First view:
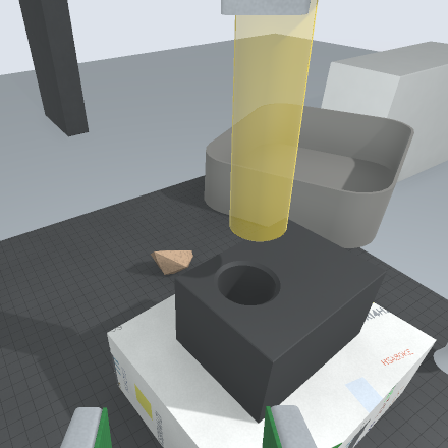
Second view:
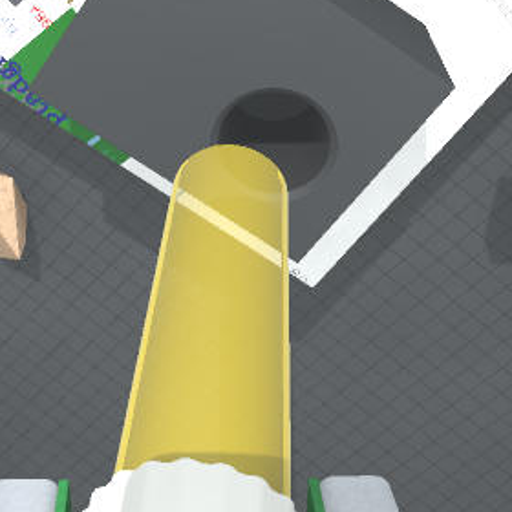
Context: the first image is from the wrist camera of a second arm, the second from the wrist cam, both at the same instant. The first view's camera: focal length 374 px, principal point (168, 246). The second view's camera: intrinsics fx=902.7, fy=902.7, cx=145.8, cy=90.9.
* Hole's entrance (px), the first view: (246, 281)
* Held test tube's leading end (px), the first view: (257, 226)
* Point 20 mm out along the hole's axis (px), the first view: (251, 244)
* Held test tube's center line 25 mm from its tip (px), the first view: (262, 170)
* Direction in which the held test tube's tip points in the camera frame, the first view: [0.07, 0.80, 0.60]
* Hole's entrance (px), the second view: (273, 146)
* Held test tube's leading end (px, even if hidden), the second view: (229, 192)
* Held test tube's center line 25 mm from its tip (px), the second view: (222, 268)
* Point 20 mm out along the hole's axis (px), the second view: (273, 190)
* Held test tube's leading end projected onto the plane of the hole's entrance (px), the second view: (234, 142)
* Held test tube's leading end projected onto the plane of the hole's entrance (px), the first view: (251, 269)

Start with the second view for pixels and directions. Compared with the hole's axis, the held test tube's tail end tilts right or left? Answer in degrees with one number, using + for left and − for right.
+0.3

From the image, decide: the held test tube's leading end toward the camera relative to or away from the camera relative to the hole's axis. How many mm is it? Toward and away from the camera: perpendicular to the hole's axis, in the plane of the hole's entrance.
1 mm toward

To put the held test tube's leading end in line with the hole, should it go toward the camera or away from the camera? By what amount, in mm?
1 mm away

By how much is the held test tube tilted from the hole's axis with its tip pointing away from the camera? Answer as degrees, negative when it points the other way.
-2.9

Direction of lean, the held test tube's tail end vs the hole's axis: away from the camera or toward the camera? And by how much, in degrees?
2.9° away

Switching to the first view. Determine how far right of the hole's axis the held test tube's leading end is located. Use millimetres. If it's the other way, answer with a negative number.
+1
